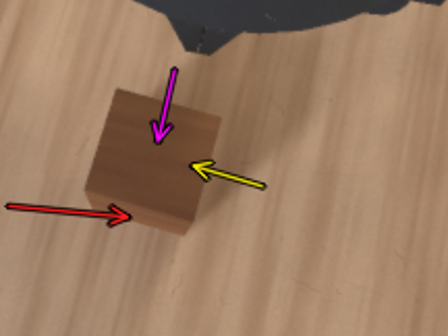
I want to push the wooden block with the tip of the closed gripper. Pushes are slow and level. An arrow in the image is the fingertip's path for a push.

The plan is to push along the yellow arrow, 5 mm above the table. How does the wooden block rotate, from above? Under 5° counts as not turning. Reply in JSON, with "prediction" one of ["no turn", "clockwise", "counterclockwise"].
{"prediction": "counterclockwise"}
